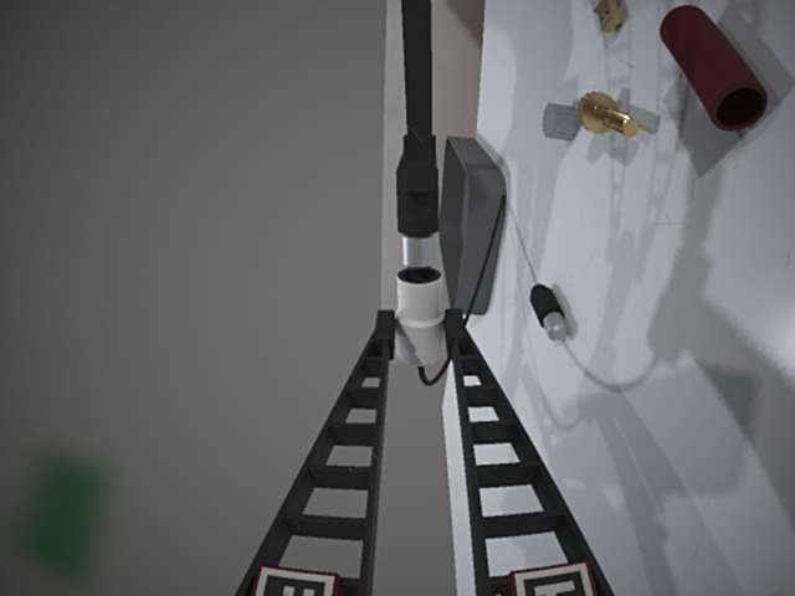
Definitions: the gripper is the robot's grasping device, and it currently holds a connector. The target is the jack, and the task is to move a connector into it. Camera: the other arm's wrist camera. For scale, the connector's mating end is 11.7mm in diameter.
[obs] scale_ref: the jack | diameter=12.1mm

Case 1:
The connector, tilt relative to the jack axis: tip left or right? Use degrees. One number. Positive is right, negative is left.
-0.3
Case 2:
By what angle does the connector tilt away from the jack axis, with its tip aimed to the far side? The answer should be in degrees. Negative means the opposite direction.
-5.2
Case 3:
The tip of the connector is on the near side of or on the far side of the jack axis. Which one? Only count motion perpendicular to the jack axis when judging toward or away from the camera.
Far side
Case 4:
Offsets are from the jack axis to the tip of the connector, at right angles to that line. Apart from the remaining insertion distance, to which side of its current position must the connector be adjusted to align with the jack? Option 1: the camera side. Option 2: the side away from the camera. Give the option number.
1
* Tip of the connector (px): (418, 266)
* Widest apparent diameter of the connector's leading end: 21 px
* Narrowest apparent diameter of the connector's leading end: 6 px
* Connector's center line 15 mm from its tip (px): (418, 227)
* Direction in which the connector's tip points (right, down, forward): [0.03, 0.93, 0.37]
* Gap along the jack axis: 2 mm
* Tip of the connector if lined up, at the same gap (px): (419, 269)
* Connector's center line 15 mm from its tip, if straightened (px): (418, 228)
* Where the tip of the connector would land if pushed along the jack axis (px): (418, 271)
